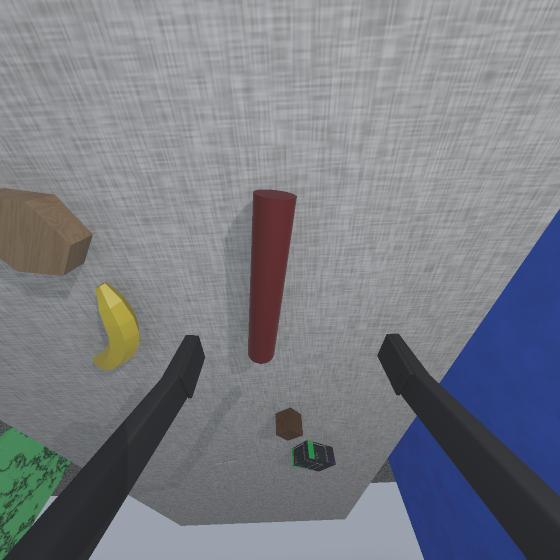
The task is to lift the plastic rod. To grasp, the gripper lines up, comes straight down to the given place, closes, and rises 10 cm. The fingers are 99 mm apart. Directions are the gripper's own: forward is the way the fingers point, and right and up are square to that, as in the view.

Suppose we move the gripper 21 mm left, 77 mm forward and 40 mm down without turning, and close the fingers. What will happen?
It's held firmly, and lifts cleanly.

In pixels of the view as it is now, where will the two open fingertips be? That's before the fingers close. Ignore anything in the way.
[211, 308] and [314, 308]

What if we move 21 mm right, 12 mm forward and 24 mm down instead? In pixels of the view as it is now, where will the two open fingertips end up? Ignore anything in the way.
[247, 354] and [394, 353]

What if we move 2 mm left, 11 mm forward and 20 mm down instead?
[210, 353] and [362, 351]
